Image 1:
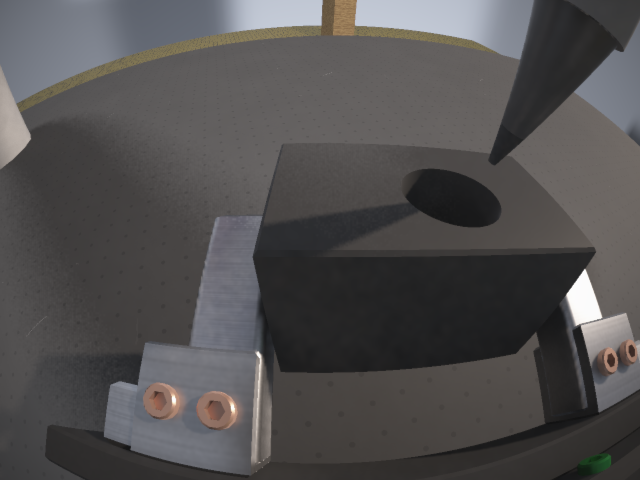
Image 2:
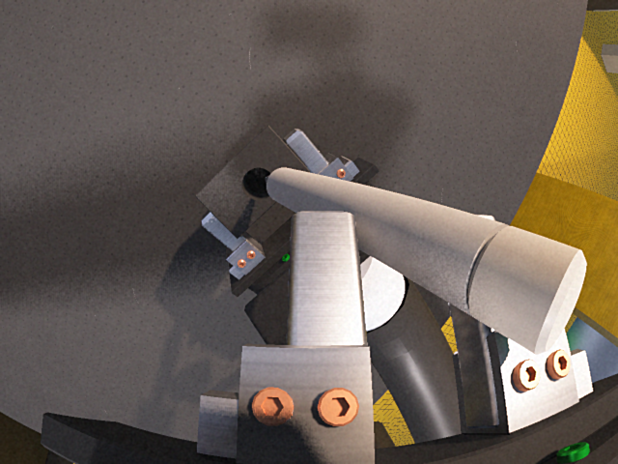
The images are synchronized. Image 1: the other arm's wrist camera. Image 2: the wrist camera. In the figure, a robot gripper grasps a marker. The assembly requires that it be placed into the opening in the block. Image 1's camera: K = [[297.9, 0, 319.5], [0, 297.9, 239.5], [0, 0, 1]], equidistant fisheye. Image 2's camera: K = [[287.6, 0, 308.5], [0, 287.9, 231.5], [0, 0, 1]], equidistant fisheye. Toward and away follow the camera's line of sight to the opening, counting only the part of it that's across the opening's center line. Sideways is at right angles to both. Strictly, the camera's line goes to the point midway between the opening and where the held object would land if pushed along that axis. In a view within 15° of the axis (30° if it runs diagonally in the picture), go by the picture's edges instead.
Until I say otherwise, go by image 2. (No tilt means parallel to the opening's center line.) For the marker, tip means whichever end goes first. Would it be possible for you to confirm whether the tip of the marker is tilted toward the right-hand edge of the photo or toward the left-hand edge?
It is tilted toward the left-hand edge.
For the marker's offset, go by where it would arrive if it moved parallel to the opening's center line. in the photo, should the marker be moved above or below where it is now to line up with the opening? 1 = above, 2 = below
2
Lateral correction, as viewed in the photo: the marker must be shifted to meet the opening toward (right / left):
Left
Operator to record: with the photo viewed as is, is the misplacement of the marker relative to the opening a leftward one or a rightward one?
Rightward
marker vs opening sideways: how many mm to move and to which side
4 mm, left
